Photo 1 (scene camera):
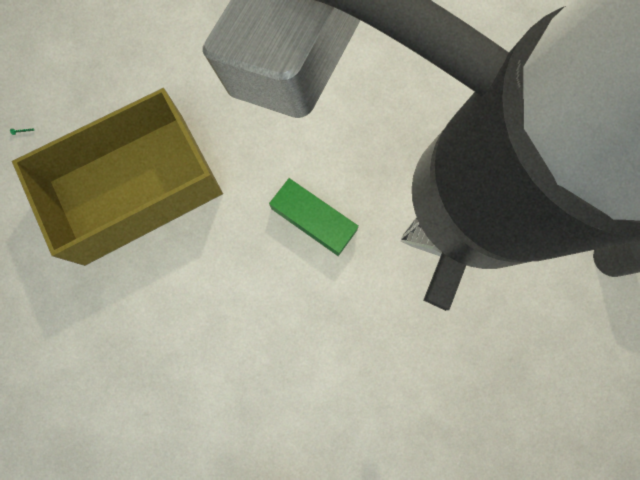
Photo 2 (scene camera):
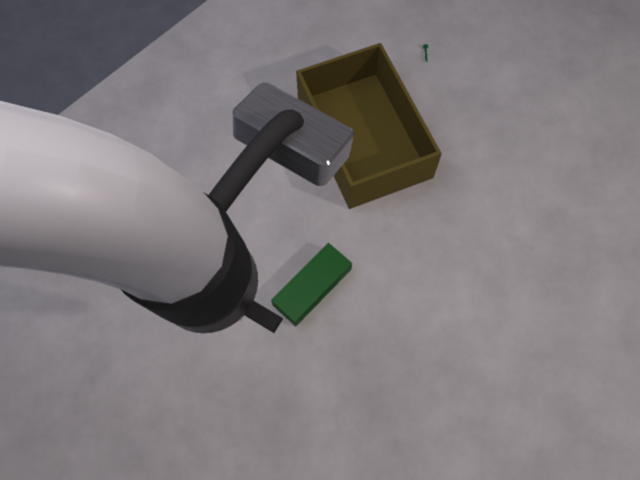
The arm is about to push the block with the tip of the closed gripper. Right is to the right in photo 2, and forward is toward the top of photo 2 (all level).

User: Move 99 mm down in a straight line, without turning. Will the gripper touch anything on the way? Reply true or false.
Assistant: false
